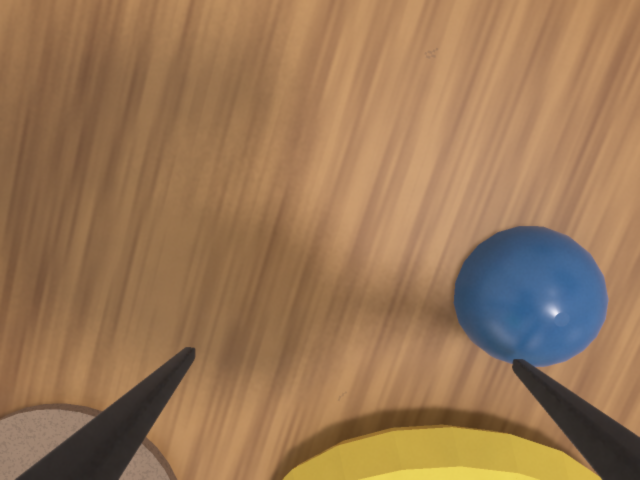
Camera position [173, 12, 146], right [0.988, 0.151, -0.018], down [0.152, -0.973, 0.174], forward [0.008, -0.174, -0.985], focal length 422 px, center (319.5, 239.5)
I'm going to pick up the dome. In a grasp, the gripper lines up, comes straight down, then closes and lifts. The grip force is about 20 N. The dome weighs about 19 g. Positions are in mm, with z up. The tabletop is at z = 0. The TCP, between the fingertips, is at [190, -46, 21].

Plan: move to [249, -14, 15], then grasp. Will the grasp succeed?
No

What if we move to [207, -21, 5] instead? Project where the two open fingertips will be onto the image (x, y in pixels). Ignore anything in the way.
[265, 272] and [558, 282]

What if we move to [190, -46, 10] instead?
[205, 339] and [499, 349]
